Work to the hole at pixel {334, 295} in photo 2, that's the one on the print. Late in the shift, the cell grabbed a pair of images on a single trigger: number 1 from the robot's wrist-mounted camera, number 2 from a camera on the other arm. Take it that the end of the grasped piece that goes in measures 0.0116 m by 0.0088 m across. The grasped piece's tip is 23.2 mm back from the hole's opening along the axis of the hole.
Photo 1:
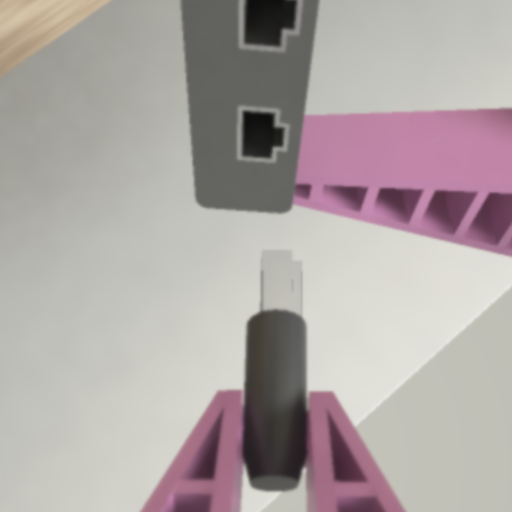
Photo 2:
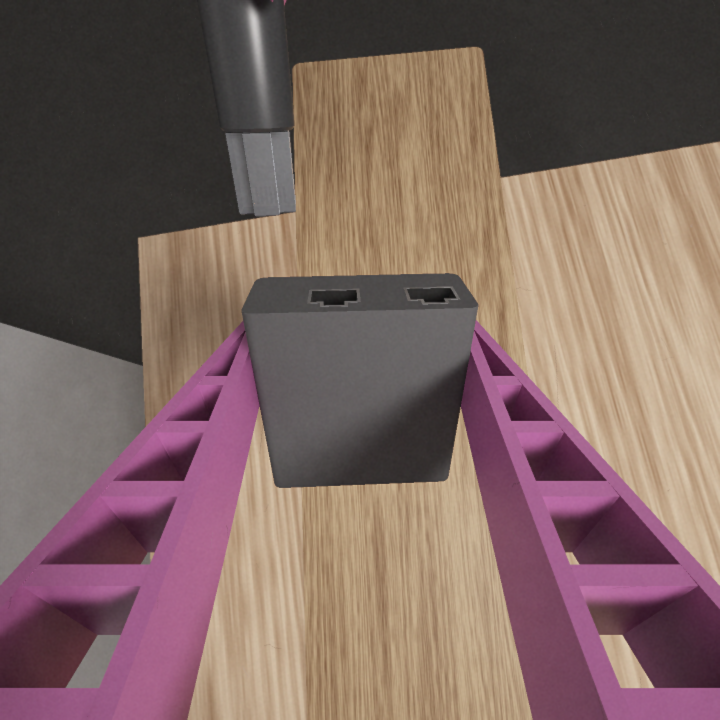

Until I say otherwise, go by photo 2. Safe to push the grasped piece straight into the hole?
Not yet. Turn the grasped piece 5° clockwise, as seen from its tail end. Move the grasped piece 13.6 mm right and 4.7 mm farther from the camera. Then slide it straight in.
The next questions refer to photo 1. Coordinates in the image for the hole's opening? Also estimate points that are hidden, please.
(257, 135)
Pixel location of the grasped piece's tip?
(277, 267)
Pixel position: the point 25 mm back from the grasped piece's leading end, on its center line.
(275, 368)
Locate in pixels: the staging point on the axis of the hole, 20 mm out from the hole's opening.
(252, 211)
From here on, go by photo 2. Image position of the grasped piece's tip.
(269, 209)
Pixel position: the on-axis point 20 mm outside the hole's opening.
(330, 216)
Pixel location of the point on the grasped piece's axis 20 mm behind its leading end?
(254, 98)
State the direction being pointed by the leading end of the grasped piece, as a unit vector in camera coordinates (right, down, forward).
[0.01, 0.82, 0.57]
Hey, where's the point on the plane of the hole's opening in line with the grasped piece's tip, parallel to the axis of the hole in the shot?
(281, 307)
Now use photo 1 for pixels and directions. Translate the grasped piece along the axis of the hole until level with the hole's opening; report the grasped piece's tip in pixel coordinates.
(281, 184)
